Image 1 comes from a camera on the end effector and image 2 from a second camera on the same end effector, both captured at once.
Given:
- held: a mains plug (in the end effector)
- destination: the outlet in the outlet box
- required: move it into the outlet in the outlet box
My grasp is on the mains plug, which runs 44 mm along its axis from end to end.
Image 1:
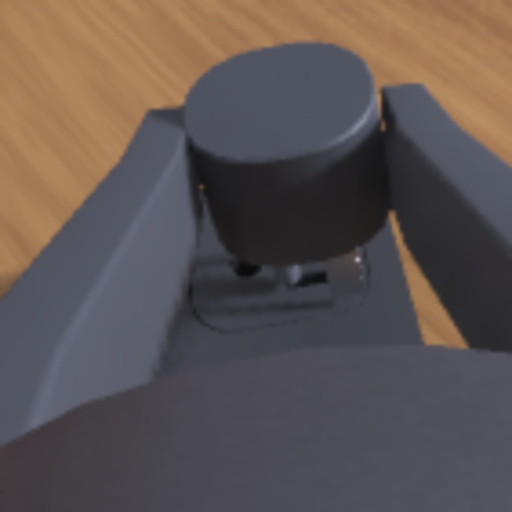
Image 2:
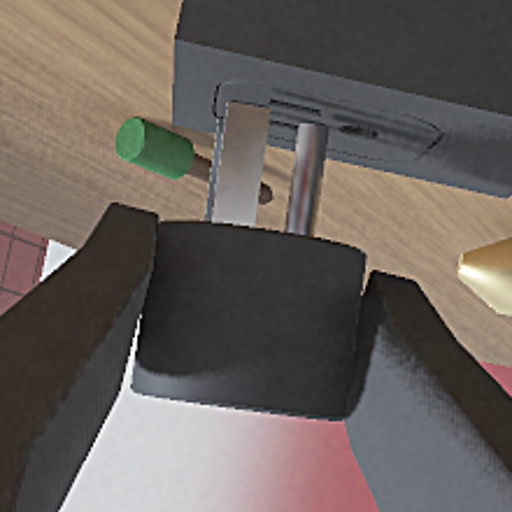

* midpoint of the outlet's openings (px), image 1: [275, 259]
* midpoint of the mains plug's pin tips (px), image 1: [318, 272]
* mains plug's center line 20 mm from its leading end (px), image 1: [301, 200]
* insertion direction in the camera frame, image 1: [0.09, 0.70, 0.71]
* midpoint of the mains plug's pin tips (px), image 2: [276, 117]
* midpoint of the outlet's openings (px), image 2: [323, 124]
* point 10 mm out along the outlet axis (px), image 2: [311, 185]
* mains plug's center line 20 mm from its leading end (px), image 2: [258, 247]
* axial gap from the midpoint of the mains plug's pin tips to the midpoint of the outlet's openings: 2.4 mm
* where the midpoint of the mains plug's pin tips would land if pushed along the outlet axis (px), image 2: [280, 102]
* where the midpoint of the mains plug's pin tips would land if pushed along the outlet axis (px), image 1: [319, 280]
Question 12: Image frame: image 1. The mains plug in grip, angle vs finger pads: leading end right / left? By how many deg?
6° right
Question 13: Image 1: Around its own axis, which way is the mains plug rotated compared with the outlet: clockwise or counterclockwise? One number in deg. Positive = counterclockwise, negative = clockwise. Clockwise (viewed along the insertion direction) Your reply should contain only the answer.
-4
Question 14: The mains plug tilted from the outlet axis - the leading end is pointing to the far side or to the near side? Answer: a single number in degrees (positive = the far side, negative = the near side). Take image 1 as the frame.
-2
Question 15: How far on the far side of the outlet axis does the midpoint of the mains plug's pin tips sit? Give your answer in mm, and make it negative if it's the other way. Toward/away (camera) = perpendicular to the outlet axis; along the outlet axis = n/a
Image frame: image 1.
-7.2
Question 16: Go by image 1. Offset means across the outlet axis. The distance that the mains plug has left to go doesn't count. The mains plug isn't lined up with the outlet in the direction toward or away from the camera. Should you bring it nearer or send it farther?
Farther
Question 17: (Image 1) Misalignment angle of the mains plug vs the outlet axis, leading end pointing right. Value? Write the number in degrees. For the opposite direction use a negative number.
4
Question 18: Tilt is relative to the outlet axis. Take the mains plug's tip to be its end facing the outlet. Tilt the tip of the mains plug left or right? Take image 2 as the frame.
Right
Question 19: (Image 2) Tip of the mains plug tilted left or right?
Left
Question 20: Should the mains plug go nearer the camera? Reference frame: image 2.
No
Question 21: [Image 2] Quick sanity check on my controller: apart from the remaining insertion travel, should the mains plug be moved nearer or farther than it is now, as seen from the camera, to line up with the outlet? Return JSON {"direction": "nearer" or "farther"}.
{"direction": "farther"}
